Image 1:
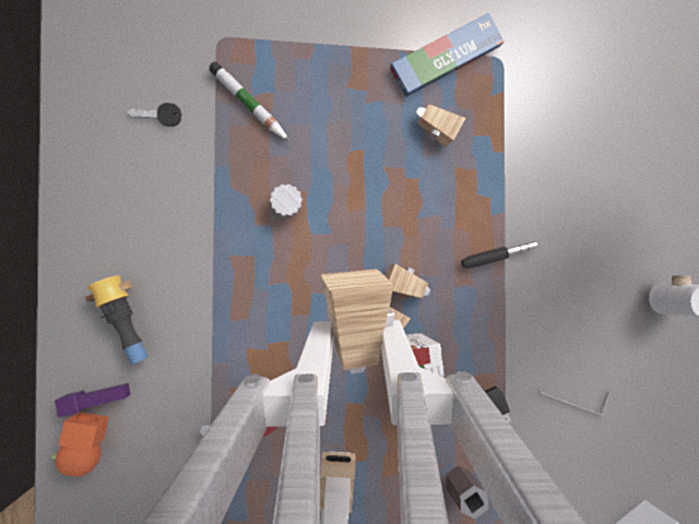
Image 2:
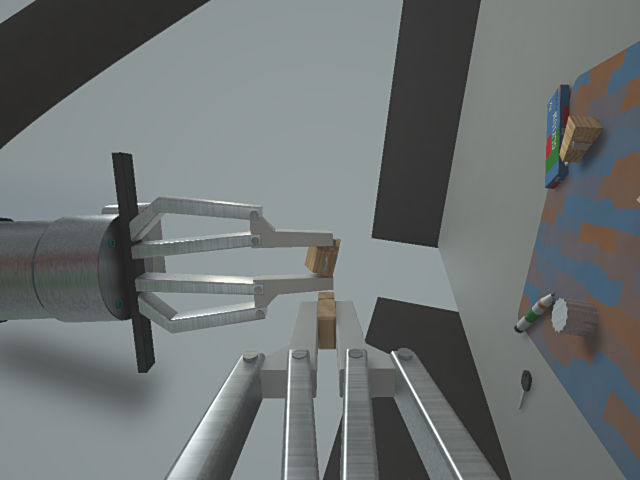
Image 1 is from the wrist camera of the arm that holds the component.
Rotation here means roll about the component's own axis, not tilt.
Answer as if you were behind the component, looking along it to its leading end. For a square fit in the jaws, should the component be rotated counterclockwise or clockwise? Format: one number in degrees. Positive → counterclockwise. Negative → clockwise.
-14.6
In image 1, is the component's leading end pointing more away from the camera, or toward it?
away
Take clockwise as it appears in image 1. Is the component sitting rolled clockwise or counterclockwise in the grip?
counterclockwise
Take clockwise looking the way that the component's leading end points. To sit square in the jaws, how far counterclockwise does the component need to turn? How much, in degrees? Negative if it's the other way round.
-14.6
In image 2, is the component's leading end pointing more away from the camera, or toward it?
toward
